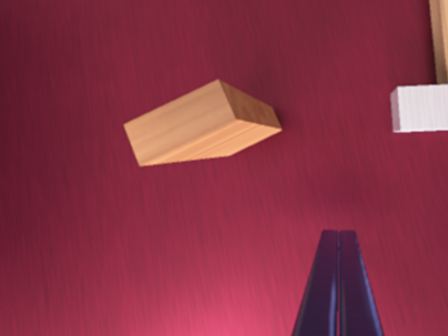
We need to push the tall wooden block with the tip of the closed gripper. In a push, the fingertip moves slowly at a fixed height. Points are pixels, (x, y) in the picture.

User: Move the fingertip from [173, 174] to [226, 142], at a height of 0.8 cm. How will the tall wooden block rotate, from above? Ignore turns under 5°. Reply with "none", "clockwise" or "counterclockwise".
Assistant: none
